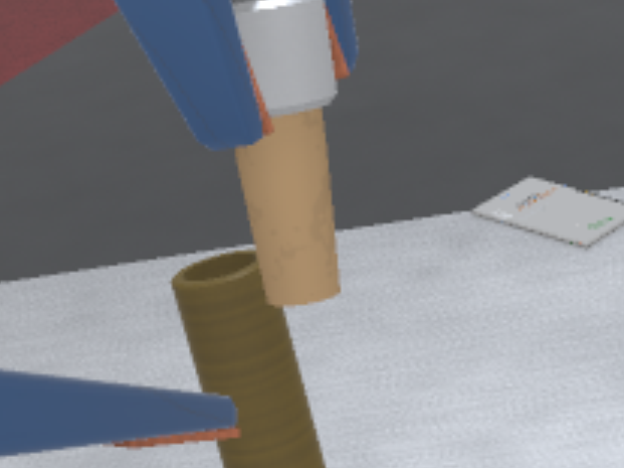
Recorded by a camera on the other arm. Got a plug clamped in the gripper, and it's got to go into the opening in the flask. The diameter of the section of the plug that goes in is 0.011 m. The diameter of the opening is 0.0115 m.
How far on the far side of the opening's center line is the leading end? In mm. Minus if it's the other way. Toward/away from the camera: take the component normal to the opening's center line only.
-36.7
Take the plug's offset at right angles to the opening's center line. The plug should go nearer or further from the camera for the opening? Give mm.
Further, 36.7 mm.
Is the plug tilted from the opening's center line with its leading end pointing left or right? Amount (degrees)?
Left, 6°
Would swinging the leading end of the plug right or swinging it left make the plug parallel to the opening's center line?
Right
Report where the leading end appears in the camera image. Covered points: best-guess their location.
(303, 296)
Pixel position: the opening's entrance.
(219, 266)
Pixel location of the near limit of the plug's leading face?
(307, 304)
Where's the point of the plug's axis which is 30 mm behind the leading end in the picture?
(265, 53)
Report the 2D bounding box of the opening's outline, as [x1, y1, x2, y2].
[182, 252, 256, 281]
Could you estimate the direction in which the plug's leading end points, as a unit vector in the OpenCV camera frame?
[0.16, 0.97, 0.17]
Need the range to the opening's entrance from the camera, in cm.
21.7 cm
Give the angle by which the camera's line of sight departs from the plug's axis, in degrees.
77°
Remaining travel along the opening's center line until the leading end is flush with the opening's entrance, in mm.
3.2 mm
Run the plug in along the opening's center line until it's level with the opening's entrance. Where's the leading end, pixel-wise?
(310, 320)
